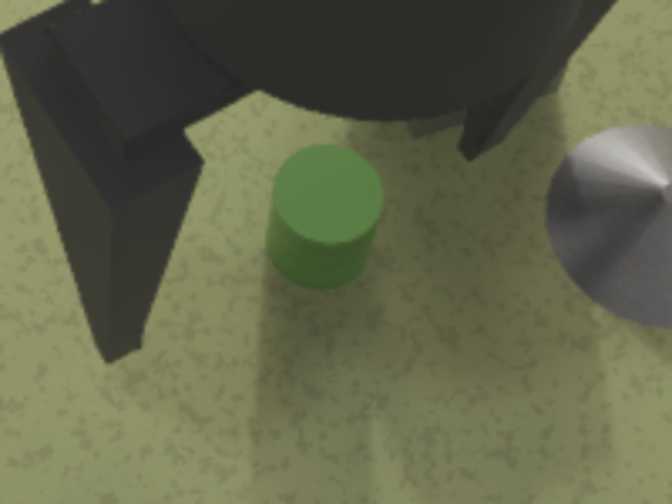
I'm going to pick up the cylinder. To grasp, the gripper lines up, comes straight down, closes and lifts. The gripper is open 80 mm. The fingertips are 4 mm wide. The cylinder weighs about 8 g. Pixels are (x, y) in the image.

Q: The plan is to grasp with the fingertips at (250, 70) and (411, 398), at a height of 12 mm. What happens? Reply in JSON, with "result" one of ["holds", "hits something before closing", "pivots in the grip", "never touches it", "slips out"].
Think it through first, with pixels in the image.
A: Way in: clear.
The fingers overlap it by 10 mm from their tips.
Width at the pads: 22 mm
Once gripped, the pads press on it head-on.
Weight: about 8 g
Center of mass: (322, 217), 0 mm horizontally from the middle of where it's gripped
The pads can hold that.
Answer: {"result": "holds"}
